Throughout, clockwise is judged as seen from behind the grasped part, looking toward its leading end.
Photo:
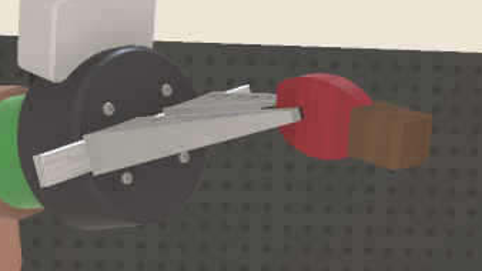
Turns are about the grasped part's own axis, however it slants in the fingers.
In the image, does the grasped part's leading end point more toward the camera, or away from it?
Toward

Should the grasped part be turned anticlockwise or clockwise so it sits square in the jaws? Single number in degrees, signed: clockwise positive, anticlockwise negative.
6
